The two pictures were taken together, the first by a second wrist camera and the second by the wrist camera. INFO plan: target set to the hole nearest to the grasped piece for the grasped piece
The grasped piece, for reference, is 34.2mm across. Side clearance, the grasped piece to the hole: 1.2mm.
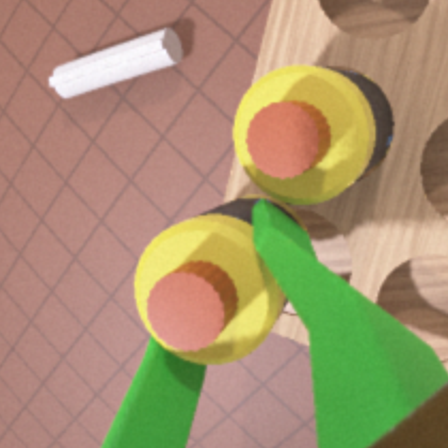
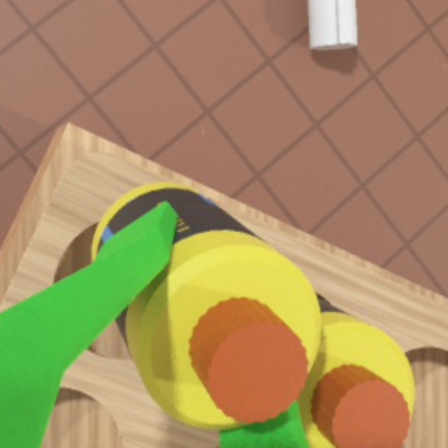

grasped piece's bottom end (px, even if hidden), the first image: (258, 247)
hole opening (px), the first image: (296, 263)
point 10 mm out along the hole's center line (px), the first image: (287, 272)
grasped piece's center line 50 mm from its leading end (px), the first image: (215, 285)
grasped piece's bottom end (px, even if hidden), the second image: (159, 247)
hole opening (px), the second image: (127, 287)
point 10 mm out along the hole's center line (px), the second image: (132, 295)
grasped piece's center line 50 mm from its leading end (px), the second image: (217, 320)
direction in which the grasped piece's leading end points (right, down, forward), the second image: [-0.30, -0.18, 0.94]
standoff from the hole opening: 4.4 mm
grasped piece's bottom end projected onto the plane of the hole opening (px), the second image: (156, 245)
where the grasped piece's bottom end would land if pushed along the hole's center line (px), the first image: (262, 243)
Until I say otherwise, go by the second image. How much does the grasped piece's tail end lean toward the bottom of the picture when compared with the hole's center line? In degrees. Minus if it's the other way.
9
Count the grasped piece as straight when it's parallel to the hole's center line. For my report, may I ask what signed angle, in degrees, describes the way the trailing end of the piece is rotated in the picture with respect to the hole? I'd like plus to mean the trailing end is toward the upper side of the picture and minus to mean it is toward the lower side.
-9°
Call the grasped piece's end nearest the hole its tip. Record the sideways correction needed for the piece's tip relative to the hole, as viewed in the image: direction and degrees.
Right, 3°
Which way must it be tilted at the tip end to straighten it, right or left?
right
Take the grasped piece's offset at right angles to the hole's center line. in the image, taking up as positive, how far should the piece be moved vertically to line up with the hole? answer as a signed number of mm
-10.3 mm
